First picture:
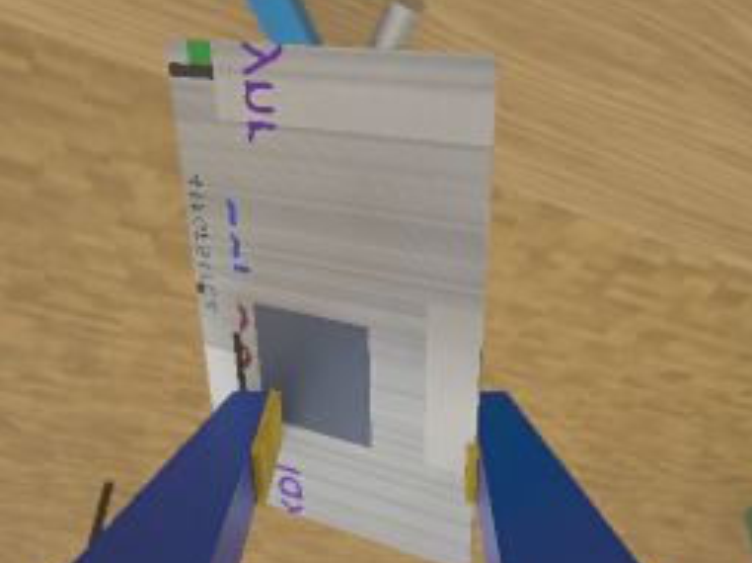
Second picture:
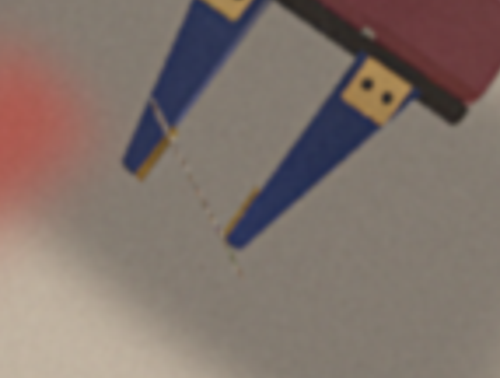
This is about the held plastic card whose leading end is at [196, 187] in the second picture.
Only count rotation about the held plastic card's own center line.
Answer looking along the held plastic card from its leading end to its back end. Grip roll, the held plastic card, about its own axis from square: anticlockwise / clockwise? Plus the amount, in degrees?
Clockwise, 26 deg
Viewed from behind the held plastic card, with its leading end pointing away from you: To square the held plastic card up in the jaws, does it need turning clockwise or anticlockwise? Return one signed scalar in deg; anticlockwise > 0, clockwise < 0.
-26
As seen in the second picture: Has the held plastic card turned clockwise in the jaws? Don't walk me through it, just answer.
Yes
